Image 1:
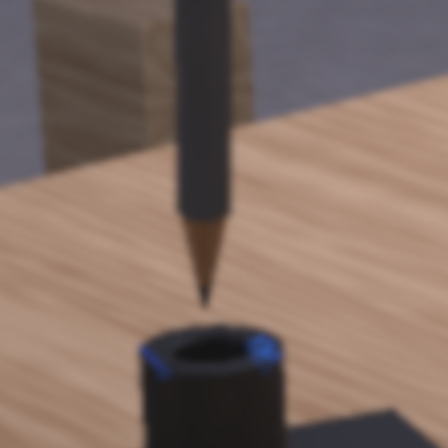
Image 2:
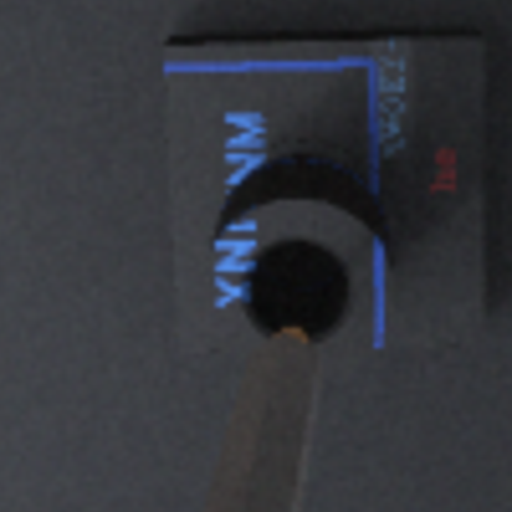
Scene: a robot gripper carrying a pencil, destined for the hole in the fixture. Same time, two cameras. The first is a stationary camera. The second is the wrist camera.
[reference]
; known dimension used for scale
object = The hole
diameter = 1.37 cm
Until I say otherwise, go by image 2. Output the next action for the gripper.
Tilt the pencil's tail end 2.4 degrees to the right, pivoting on its leading end. Move the pencil 3 mm toward the viewer. Then push it straight in.
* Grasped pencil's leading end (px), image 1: [205, 307]
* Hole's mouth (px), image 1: [211, 348]
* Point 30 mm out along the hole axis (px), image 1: [202, 183]
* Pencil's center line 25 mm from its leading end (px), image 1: [203, 169]
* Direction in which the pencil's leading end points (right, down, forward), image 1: [-0.01, 0.92, 0.39]
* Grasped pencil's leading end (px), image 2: [295, 327]
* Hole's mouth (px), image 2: [297, 292]
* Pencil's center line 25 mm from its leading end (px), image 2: [280, 392]
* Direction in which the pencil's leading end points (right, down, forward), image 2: [0.07, -0.30, 0.95]
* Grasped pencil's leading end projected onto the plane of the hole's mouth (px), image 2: [296, 312]
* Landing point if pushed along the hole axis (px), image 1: [206, 343]
